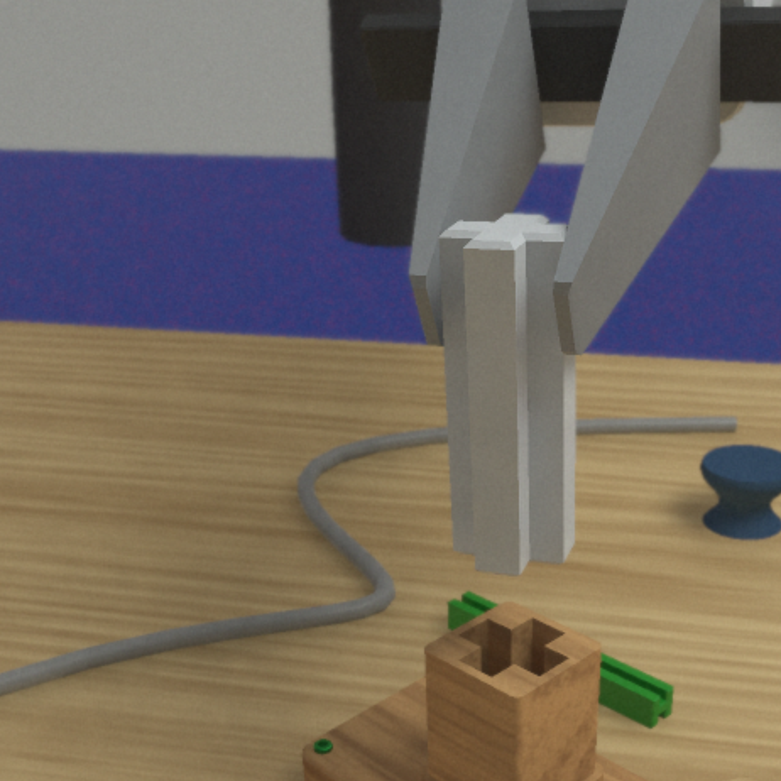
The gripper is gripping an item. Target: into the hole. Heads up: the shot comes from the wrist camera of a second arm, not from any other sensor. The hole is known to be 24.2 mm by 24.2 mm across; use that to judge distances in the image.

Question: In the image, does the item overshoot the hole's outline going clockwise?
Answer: No.
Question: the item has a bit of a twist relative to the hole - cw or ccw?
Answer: ccw
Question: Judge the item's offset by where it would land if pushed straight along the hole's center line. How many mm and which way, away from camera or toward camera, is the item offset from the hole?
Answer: 1.3 mm away from the camera.
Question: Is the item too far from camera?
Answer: Yes
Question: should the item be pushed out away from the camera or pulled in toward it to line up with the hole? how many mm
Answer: pulled in toward the camera, 1.3 mm
